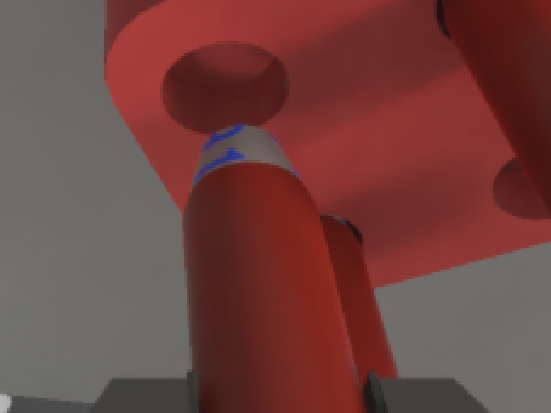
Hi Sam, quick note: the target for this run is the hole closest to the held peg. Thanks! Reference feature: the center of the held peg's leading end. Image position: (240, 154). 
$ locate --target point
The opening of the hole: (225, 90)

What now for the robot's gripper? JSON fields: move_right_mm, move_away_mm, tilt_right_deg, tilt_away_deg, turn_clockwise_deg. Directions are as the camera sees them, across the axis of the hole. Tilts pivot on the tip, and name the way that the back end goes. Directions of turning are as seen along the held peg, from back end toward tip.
{"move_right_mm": -0.5, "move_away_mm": -3.2, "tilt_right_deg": 1, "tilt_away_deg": 2, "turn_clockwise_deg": 0}
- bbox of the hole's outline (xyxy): [160, 41, 289, 135]
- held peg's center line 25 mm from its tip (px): (275, 389)
